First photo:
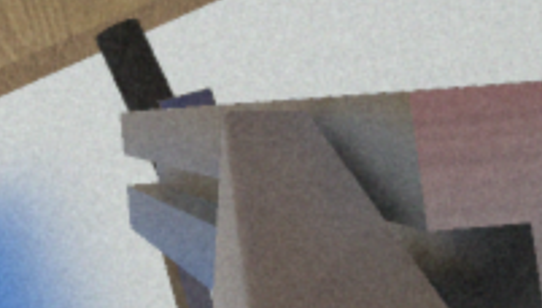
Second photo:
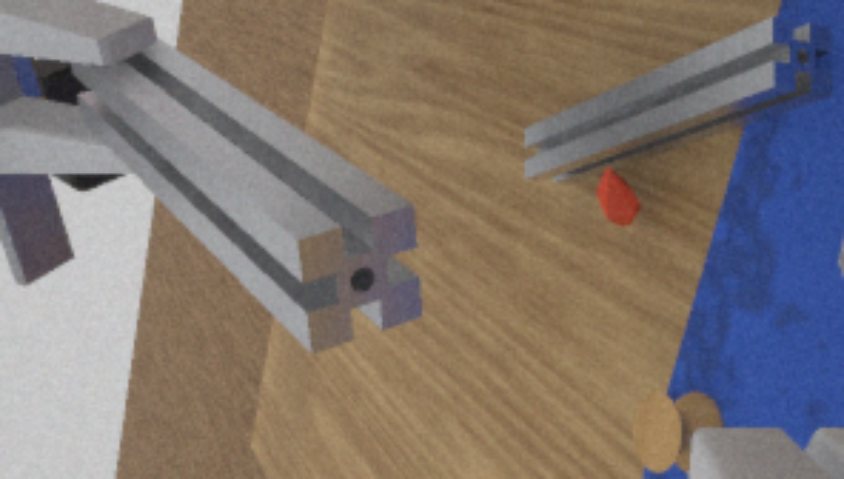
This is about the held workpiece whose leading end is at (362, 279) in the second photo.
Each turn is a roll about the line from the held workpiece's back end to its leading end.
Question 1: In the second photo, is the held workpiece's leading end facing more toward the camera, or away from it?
Toward

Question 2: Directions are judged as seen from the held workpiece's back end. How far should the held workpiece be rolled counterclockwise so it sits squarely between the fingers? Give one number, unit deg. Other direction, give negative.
-4

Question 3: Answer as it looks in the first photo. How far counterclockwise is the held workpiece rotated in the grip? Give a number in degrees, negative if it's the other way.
4

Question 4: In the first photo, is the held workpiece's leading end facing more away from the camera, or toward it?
Away

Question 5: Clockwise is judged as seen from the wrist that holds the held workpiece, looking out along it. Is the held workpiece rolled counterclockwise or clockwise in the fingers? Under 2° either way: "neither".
Counterclockwise
